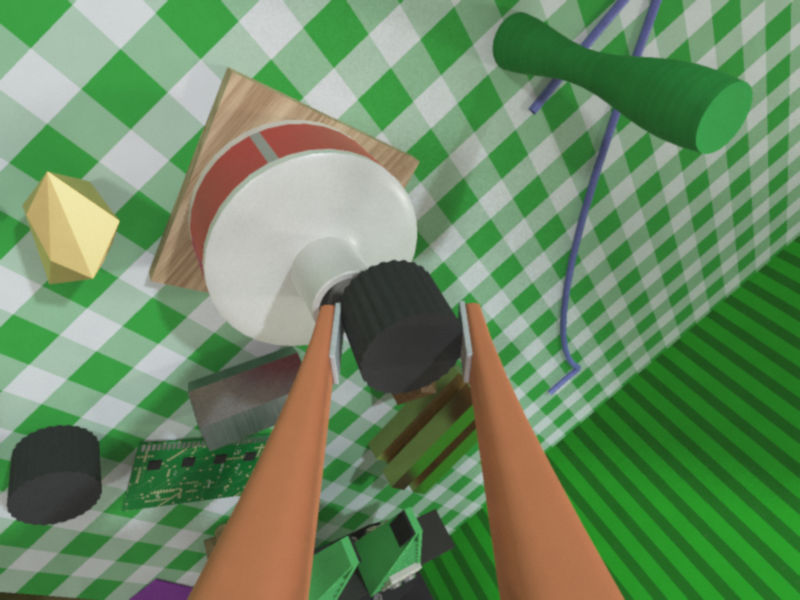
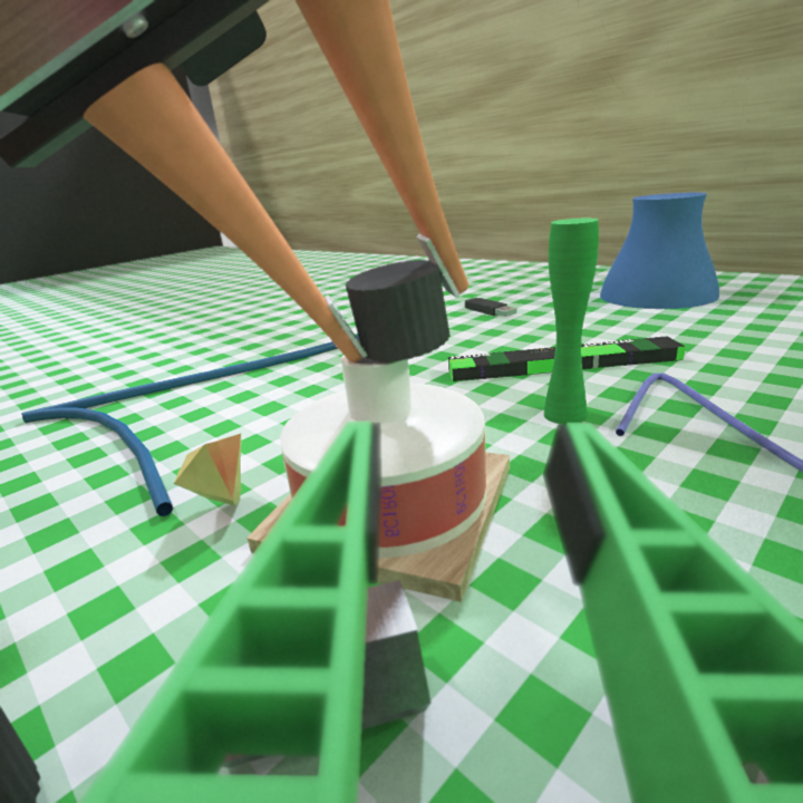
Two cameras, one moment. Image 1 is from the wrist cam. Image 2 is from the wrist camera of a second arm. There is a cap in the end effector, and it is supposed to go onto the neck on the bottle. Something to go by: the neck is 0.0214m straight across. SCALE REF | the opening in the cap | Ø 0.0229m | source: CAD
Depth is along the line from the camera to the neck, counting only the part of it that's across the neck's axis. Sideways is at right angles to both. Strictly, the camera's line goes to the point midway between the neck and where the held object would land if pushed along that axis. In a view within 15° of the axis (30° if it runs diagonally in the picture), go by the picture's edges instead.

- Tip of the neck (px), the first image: (349, 303)
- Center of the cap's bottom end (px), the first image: (387, 300)
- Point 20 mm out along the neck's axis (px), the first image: (378, 349)
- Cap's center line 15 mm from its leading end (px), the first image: (404, 336)
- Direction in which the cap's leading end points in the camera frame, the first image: [-0.33, -0.63, 0.71]
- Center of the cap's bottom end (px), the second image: (405, 342)
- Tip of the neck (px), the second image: (374, 354)
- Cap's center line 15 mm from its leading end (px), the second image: (396, 297)
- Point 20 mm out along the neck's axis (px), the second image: (367, 292)
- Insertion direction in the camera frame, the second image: [0.09, 0.91, 0.40]
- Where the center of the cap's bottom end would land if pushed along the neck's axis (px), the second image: (406, 350)
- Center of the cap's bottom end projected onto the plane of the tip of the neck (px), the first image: (383, 295)
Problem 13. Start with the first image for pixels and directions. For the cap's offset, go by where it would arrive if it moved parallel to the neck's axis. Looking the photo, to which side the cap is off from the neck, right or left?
Right
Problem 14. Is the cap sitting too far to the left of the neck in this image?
No
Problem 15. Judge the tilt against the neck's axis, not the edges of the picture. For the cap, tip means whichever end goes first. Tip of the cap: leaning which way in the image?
Right
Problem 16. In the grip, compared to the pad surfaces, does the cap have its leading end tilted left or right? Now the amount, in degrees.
19 degrees left
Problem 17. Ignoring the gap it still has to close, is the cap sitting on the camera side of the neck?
No
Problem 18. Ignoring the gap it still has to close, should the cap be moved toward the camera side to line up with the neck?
Yes
